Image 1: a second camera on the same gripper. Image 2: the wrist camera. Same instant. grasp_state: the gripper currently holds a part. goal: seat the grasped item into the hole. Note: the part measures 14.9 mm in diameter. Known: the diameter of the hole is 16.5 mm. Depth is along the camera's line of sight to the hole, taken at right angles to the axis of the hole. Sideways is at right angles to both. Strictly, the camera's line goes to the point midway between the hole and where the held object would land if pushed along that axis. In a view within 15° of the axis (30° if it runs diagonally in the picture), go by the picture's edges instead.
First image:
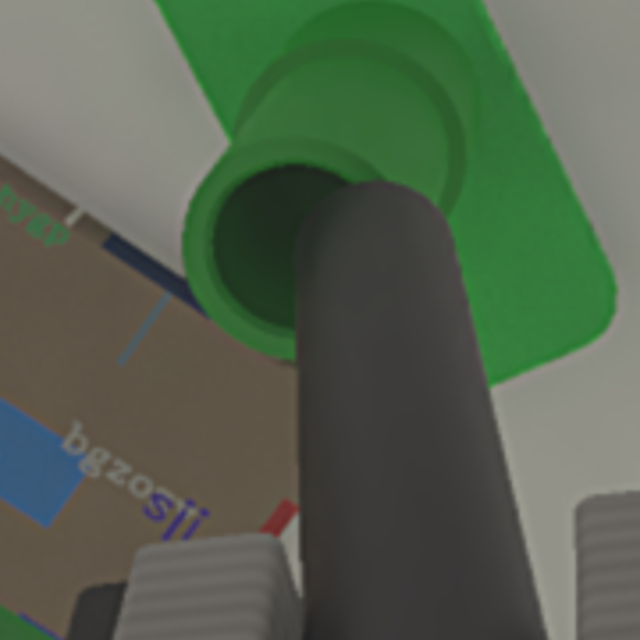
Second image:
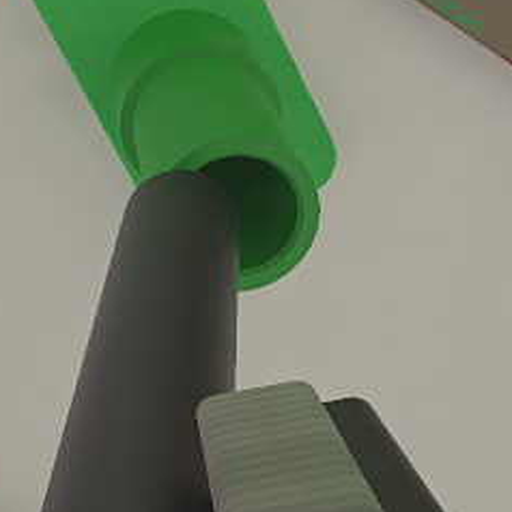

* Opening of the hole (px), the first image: [298, 250]
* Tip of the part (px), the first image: [375, 256]
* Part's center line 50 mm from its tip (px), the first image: [409, 524]
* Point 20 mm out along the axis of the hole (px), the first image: [258, 325]
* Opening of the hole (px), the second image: [236, 216]
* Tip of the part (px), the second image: [181, 224]
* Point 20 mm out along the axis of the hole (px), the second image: [264, 292]
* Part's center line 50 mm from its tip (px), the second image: [147, 449]
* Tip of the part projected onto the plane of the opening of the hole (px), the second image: [179, 219]
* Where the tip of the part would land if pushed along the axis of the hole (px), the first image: [377, 251]

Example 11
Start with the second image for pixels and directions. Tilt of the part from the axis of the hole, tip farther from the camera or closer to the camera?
Farther

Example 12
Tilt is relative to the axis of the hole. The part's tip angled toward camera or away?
away

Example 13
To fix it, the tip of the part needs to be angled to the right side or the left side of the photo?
It needs to be angled to the left side.

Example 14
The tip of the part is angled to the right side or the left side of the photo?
It is angled to the right side.
